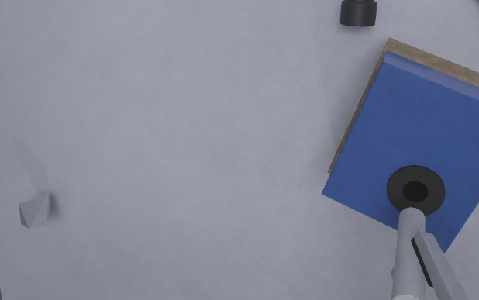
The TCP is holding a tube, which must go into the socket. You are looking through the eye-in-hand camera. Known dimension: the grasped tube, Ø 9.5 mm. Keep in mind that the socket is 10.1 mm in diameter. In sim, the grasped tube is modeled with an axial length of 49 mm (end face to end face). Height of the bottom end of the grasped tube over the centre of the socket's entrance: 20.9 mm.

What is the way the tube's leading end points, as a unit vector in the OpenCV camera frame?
[0.34, -0.34, 0.88]

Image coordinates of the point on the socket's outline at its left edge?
(402,191)

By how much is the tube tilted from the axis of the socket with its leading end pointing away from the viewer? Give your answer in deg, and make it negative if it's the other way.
-2

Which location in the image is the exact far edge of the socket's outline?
(414,202)

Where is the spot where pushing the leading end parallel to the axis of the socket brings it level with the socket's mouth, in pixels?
(412,193)

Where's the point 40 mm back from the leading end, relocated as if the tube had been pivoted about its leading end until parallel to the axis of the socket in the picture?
(410,285)

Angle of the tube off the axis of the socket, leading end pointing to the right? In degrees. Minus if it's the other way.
1

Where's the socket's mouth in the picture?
(415,192)

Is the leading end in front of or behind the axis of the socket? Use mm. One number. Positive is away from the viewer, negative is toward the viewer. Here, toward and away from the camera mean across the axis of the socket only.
0.5

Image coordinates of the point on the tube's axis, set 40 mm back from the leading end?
(408,288)

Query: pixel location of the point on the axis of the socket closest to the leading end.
(414,217)
